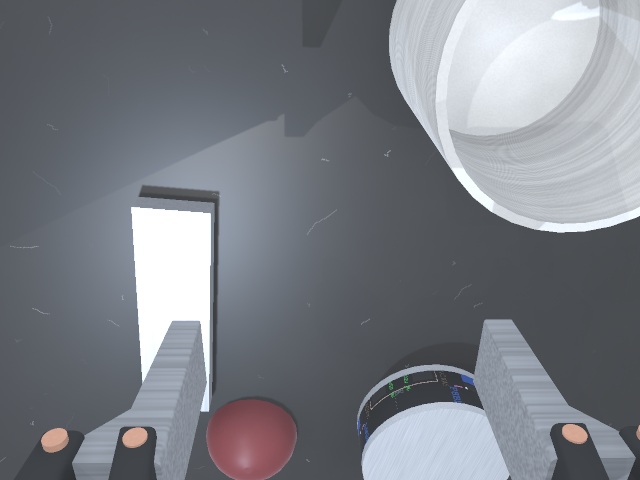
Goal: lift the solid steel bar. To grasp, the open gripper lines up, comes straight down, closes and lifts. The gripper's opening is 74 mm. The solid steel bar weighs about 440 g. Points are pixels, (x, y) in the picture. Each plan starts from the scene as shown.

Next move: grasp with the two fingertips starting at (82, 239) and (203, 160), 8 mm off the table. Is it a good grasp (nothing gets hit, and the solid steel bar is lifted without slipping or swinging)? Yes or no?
No

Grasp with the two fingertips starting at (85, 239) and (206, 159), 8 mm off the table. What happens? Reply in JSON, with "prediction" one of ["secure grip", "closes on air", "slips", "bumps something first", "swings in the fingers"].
{"prediction": "slips"}

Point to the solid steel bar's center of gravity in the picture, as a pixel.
(176, 313)
